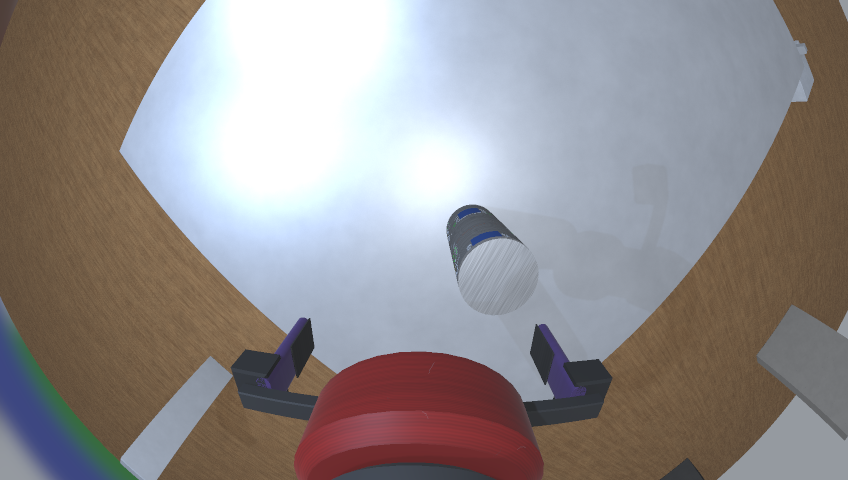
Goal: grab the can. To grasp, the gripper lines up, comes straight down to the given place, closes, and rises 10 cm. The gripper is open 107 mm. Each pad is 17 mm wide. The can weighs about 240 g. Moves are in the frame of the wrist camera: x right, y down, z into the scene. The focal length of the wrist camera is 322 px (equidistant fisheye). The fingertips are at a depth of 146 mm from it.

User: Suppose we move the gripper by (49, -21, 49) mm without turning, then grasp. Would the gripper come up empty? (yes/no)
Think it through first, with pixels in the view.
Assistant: Open fingertips: (415, 279) and (578, 280)
Their height above the table: 139 mm
Way in: clear.
Between the pads: nothing. They close 5 mm short of it.
Answer: yes

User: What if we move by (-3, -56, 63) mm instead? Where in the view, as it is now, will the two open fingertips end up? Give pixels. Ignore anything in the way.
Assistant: (338, 223) and (500, 227)

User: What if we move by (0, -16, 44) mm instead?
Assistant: (334, 288) and (510, 293)

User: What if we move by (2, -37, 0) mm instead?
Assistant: (313, 256) and (540, 262)

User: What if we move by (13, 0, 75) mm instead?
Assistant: (364, 304) and (515, 307)

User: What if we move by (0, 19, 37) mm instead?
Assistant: (334, 346) and (510, 350)

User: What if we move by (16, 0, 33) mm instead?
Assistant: (358, 318) and (540, 321)

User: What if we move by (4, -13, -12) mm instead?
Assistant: (310, 312) and (551, 317)

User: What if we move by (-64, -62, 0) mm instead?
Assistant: (205, 208) and (399, 208)
